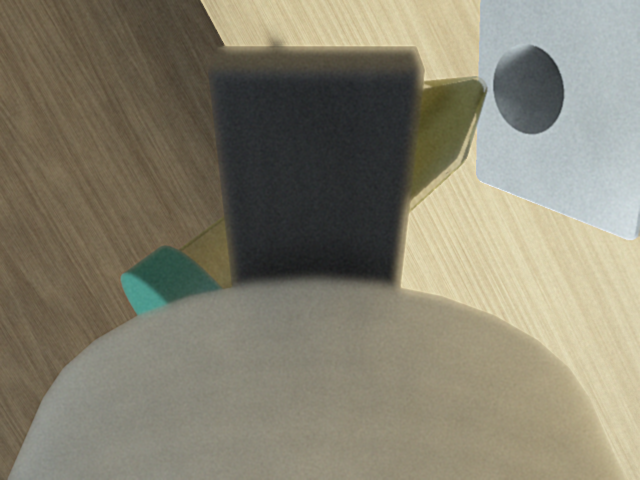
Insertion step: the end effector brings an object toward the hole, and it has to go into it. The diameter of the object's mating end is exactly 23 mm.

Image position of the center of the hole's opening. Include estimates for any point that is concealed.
(526, 90)
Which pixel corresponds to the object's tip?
(477, 87)
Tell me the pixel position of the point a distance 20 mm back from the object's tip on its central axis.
(428, 127)
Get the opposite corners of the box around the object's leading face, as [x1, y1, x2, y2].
[467, 76, 487, 97]
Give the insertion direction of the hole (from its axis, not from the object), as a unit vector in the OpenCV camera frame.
[0.85, -0.32, 0.42]
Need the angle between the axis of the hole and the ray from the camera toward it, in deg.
43 degrees
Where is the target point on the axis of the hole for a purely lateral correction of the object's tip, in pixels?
(474, 106)
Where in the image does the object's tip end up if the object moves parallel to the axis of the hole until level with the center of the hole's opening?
(530, 71)
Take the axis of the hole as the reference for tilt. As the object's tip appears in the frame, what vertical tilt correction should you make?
Tip tilted down
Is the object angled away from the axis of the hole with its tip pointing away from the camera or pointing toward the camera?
Away
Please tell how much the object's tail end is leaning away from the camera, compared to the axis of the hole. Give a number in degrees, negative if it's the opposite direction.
-6
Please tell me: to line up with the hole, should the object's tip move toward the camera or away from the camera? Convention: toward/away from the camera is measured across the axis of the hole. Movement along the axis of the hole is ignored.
Away
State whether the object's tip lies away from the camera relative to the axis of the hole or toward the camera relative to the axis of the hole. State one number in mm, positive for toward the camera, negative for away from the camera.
3
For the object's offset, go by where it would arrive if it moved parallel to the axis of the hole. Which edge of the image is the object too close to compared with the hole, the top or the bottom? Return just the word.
top
